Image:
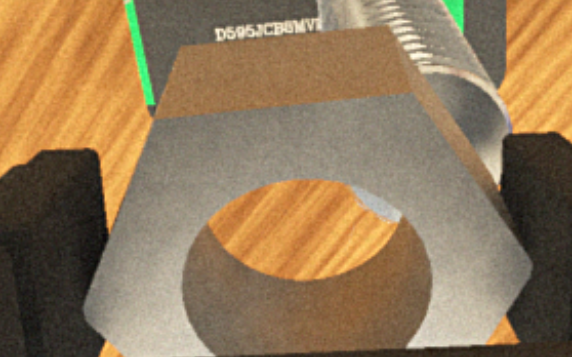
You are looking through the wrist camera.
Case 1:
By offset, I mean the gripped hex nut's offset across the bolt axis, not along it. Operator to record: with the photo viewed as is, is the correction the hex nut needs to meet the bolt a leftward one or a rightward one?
Rightward
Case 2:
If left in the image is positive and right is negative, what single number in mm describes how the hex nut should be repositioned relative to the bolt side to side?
-15.8 mm
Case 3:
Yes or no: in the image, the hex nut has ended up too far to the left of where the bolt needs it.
Yes
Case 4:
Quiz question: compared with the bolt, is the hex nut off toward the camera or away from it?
Toward it
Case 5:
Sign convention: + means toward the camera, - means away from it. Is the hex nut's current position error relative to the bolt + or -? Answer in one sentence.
The error is +.
